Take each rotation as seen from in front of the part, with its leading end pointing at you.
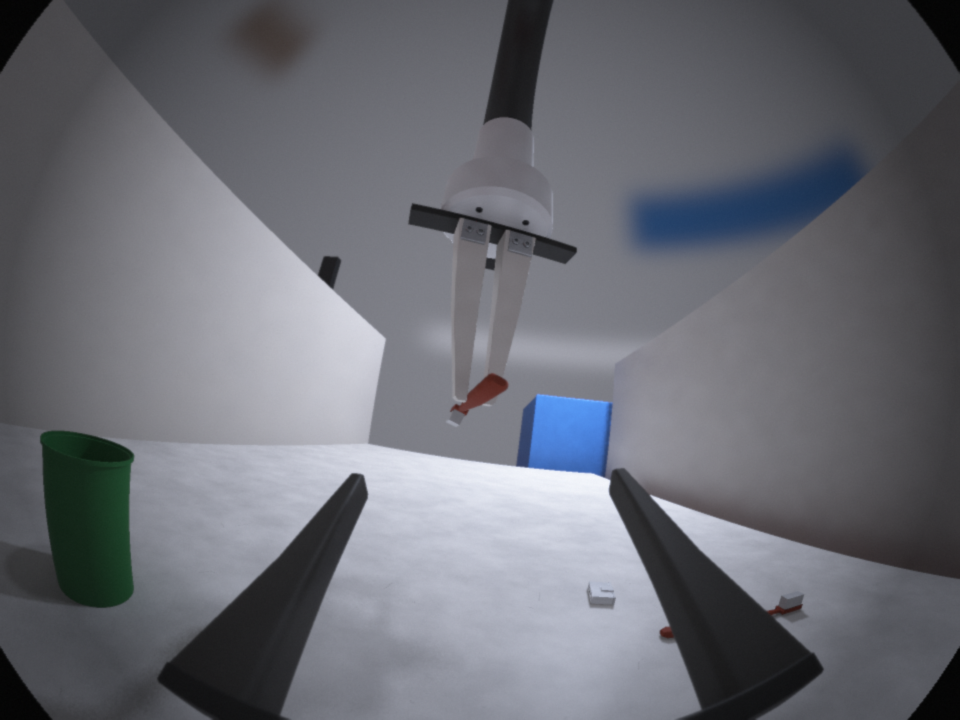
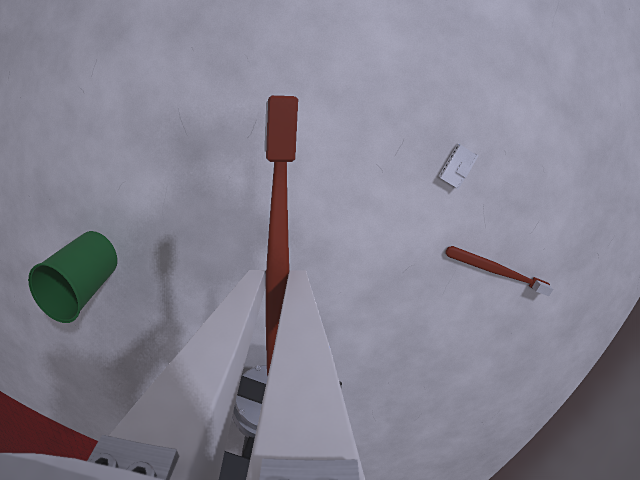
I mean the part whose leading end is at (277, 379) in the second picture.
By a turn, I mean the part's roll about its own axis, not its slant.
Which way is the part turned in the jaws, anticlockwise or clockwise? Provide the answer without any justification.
clockwise
